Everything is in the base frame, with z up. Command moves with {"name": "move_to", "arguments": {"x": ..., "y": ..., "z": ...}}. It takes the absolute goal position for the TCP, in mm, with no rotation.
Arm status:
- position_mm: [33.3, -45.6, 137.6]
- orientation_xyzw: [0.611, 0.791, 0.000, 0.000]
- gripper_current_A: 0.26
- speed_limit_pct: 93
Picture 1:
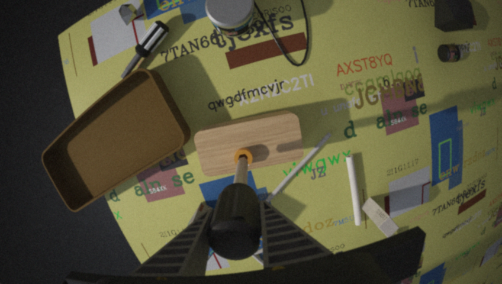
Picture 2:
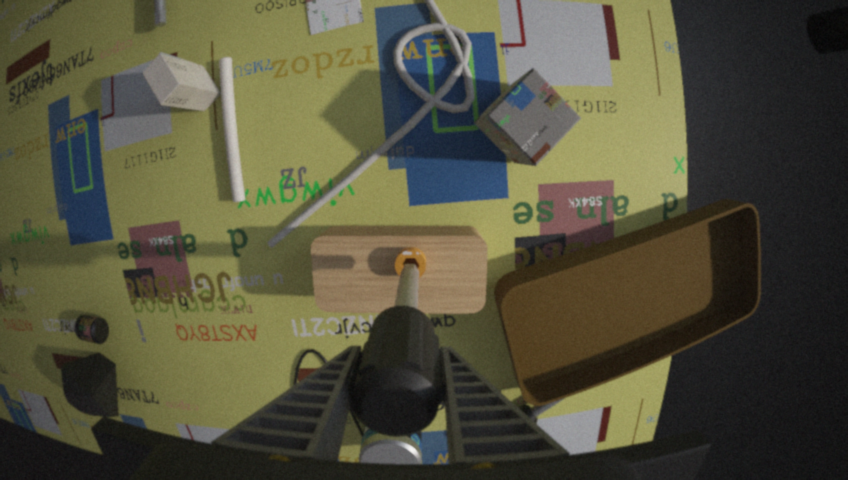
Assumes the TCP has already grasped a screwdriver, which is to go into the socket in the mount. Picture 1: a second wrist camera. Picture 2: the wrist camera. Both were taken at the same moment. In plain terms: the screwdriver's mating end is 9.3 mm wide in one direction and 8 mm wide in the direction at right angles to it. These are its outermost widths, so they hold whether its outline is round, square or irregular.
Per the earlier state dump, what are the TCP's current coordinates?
[33.3, -45.6, 137.6]
